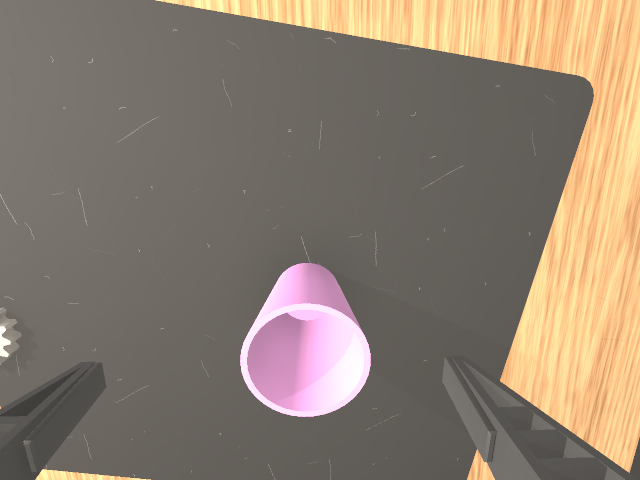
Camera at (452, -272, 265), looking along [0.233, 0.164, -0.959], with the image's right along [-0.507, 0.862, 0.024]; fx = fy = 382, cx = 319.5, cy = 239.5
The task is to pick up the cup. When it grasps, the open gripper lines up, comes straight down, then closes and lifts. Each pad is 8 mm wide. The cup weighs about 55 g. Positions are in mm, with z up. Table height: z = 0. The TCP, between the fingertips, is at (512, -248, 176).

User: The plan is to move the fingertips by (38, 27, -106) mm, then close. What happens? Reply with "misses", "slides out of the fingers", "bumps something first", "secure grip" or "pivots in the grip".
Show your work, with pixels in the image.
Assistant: Open fingertips: (221, 328) and (381, 325)
Their height above the table: 70 mm
Way in: clear.
The fingers overlap it by 19 mm from their tips.
Width at the pads: 65 mm
Once gripped, the pads press on it about 10° from head-on.
Weight: about 55 g
Center of mass: (306, 320), 11 mm horizontally from the middle of where it's gripped
The pads can hold that.
Answer: secure grip
